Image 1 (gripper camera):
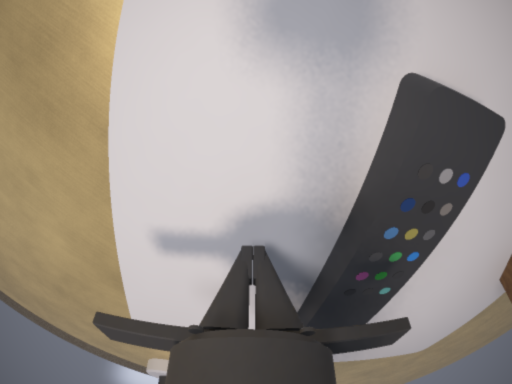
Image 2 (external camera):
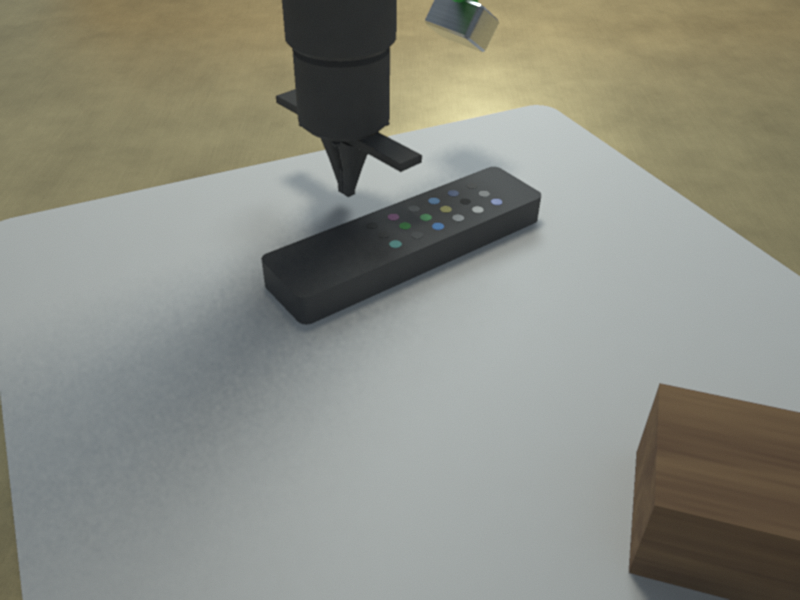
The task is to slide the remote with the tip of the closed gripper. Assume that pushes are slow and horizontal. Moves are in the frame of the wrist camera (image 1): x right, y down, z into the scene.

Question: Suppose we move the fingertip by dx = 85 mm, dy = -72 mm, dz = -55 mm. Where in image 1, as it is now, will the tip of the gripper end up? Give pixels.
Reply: [471, 80]

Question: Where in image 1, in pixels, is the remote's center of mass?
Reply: [378, 257]

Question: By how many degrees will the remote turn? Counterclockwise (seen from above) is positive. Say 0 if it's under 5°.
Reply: -15
